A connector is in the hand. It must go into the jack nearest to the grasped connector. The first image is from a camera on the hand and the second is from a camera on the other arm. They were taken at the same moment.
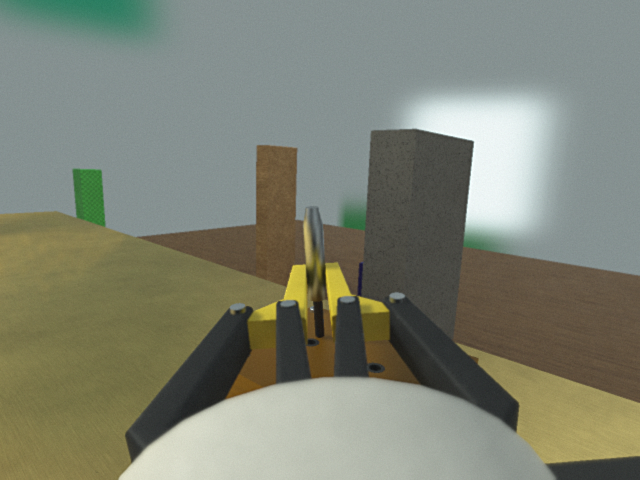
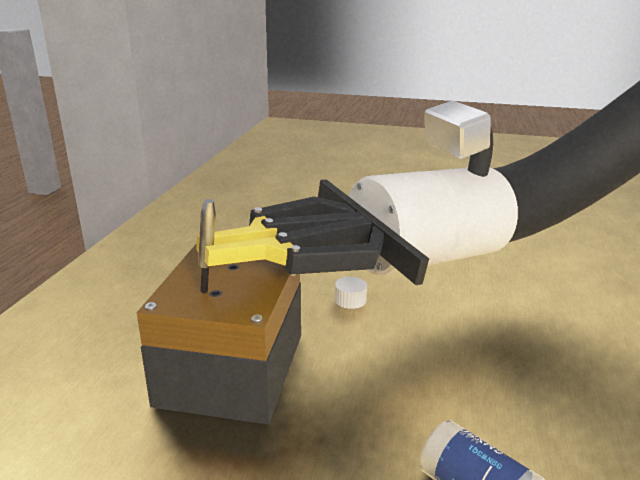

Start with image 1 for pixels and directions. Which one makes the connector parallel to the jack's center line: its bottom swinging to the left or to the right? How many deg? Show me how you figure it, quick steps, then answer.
Bottom at [320, 336]
50 mm back along its center line: [312, 221]
If it were straight, that would be at [324, 219]
The difference has a component of 11.5 px to the left
At about 2.54 px/mm, that's 11.5 / 2.54 = 4.5 mm
Its tail end leans asin(4.5 / 50) = 5° that way, so its bottom points to the right
Answer: left, 5°
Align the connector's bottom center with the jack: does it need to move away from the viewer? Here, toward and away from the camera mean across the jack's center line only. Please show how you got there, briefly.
Image 1: bottom at [320, 336], jack at [310, 342]
Image 2: bottom at [204, 292], jack at [215, 293]
Let g be the gap along the axis, d the offset away from image 1's camera, and s the offset to the right in image 1
s ≈ 3.8 mm
In image 1 it looks 2.6 mm out along the axis: 0.9 g + 0.43 d - 0.01 s = 2.6
In image 2 it looks -6.2 mm across the axis (right is positive): -0.96 d - 0.28 s = -6.2
Solving: g = 0.4 mm, d = 5.4 mm
Answer: no
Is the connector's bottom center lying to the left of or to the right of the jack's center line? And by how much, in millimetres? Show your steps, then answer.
Bottom at [320, 336], jack at [310, 342]
Gap along the axis ≈ 0.3 mm
Pushed straight in, it lands at [320, 337]
Its miss has a component of 9.1 px to the right
Scale that way ≈ 2.39 px/mm
Offset = 9.1 / 2.39 = 3.8 mm
Answer: right, 3.8 mm
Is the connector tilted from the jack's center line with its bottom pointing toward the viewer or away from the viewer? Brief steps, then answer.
If it were straight, the connector would be seen about 65° from end-on
It's seen about 60° from end-on
Its tail end leans 65 - 60 = 5° toward the viewer, so its bottom points away from the viewer
Answer: away
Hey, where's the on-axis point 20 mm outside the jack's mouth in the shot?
[312, 295]
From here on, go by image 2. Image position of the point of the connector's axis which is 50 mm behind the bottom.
[208, 211]
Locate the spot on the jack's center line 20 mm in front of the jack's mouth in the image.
[213, 261]
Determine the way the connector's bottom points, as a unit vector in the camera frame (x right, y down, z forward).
[-0.14, 0.88, 0.46]
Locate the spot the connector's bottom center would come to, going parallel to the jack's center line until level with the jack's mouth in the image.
[204, 292]
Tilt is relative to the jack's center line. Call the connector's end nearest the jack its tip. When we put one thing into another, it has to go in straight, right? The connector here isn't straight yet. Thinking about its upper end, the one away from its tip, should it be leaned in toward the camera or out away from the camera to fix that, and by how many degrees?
Out away from the camera, 3 degrees.
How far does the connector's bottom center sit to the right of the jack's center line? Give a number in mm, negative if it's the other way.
-6.2
